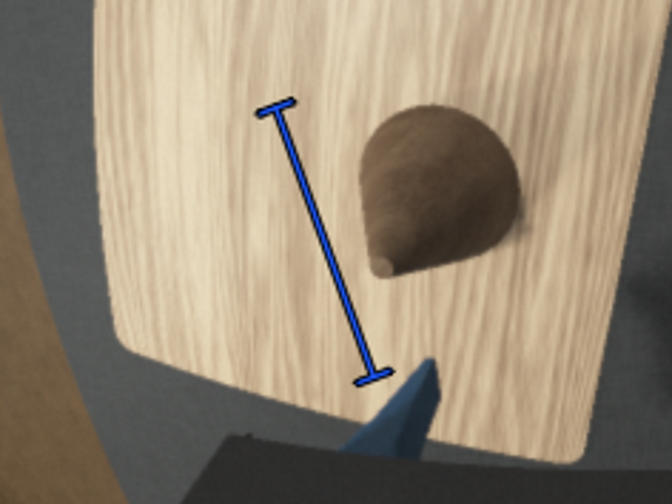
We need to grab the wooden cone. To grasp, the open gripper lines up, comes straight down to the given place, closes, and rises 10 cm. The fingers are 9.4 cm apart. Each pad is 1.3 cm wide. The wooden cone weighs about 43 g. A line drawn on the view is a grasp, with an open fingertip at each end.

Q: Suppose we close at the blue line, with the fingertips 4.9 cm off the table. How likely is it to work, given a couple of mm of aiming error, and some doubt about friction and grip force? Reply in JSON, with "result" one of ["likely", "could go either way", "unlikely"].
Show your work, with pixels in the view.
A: Open fingertips: (275, 107) and (373, 377)
Way in: clear.
Between the pads: nothing. They close 0.9 cm to the side of it.
Answer: {"result": "unlikely"}
